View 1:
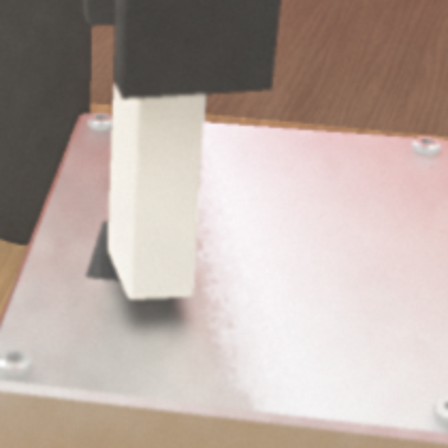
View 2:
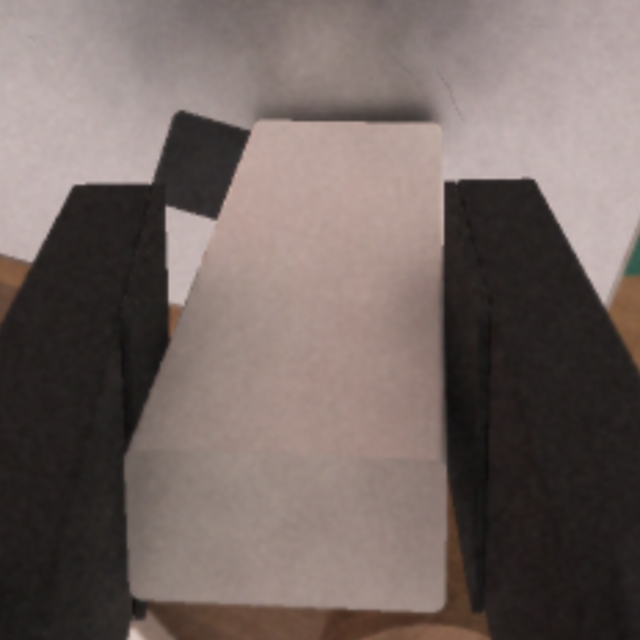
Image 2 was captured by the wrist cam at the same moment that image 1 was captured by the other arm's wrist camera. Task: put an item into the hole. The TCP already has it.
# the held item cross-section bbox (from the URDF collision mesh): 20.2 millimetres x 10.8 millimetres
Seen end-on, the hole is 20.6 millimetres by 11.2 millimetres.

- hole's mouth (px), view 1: (125, 251)
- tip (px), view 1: (149, 270)
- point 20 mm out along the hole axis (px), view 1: (128, 149)
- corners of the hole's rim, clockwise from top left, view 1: (102, 220), (163, 225), (149, 284), (84, 278)
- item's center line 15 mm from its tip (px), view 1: (153, 188)
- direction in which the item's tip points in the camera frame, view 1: [0.01, 0.90, 0.43]
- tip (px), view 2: (347, 169)
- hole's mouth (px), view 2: (251, 181)
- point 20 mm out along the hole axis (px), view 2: (244, 260)
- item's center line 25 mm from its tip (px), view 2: (330, 265)
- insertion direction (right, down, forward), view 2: [-0.02, -0.25, 0.97]
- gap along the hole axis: 2.2 mm
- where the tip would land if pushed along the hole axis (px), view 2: (346, 162)
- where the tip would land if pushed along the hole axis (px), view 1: (148, 281)
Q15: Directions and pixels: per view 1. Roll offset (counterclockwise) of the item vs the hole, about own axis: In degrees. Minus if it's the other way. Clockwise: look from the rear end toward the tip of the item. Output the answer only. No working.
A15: 18
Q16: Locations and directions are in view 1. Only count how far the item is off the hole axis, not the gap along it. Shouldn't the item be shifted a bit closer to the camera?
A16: No
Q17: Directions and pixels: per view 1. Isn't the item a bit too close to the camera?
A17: Yes
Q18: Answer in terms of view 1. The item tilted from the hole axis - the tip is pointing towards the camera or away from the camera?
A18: towards
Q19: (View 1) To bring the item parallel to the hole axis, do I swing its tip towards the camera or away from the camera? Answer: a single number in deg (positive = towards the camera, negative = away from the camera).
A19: -6
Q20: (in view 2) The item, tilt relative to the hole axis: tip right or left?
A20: right
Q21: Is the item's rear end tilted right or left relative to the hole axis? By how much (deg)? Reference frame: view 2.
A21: 5 degrees left
